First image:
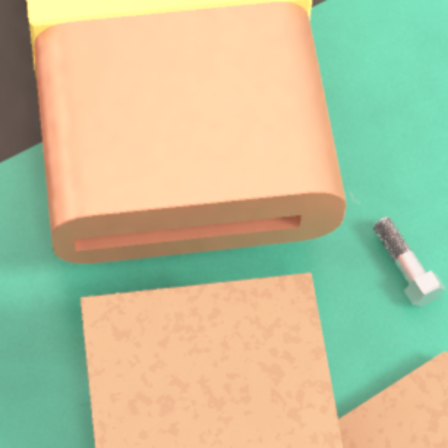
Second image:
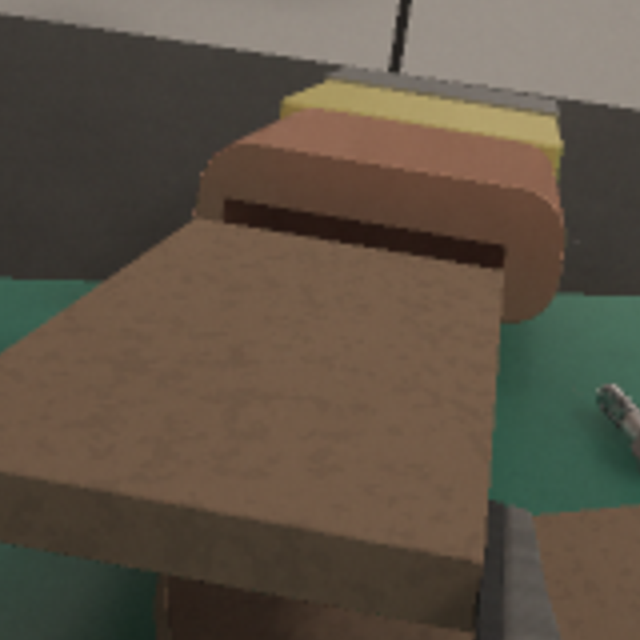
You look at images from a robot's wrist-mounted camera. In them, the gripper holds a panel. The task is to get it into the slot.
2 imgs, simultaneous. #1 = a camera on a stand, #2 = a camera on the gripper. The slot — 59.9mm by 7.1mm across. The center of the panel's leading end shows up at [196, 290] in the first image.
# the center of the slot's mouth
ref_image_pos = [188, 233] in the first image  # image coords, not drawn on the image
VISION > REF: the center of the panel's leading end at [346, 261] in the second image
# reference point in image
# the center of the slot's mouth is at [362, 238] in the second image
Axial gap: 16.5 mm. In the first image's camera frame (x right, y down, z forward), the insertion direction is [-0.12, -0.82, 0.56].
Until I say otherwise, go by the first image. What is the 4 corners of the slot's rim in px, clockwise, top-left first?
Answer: [74, 239], [301, 214], [299, 227], [75, 251]
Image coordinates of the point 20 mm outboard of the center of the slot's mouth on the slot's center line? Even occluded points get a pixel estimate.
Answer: [198, 302]
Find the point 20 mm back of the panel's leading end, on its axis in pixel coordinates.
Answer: [206, 363]
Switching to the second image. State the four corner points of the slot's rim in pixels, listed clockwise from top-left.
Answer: [224, 197], [506, 245], [501, 280], [219, 231]
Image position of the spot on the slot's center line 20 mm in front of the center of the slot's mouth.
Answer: [342, 267]
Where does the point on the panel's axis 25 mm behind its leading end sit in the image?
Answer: [315, 309]
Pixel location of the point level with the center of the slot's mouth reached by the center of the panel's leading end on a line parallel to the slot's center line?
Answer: [361, 238]
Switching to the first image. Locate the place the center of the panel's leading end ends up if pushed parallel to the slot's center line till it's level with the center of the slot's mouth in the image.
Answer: [188, 233]
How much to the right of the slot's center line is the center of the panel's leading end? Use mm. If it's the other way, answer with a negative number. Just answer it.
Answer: 0.0
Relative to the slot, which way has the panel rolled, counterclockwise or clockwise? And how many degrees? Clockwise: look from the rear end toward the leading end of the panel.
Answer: 0°
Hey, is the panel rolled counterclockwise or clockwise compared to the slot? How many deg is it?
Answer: 0°
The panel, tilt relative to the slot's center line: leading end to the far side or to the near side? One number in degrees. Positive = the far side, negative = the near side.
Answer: -1
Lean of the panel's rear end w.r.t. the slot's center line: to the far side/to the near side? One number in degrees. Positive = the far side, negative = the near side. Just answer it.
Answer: 1
